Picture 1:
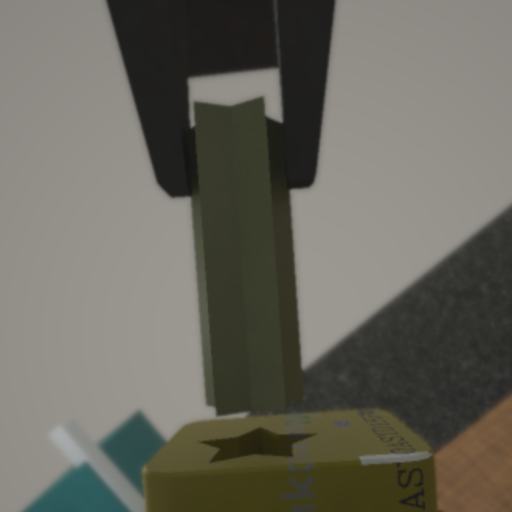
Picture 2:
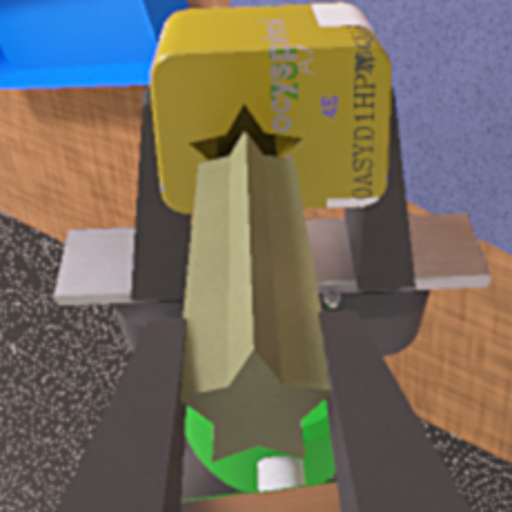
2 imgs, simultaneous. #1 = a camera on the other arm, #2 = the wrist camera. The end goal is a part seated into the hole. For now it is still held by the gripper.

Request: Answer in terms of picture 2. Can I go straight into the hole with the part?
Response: Yes. It's lined up and straight, so guide it straight in.

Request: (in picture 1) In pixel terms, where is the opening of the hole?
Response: (256, 443)

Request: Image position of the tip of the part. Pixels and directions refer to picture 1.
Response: (253, 405)

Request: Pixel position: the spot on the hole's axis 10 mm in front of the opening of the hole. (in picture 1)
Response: (252, 388)

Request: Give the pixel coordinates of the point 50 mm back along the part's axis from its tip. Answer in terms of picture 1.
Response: (234, 127)

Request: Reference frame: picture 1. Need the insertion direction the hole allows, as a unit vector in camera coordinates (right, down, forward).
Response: [0.07, 1.00, 0.03]

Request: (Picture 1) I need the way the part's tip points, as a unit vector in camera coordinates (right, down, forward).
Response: [0.07, 1.00, 0.03]

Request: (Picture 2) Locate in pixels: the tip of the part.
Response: (247, 175)

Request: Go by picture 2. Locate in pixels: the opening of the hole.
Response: (246, 156)

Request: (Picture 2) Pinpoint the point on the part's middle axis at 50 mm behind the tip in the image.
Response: (256, 404)

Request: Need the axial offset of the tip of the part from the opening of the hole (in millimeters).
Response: 6.9 mm

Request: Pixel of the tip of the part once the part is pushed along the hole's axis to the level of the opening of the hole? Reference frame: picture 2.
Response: (246, 156)

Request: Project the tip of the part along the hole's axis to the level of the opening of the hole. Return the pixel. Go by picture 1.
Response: (256, 443)

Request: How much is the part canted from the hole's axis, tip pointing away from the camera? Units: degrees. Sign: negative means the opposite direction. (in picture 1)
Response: 0
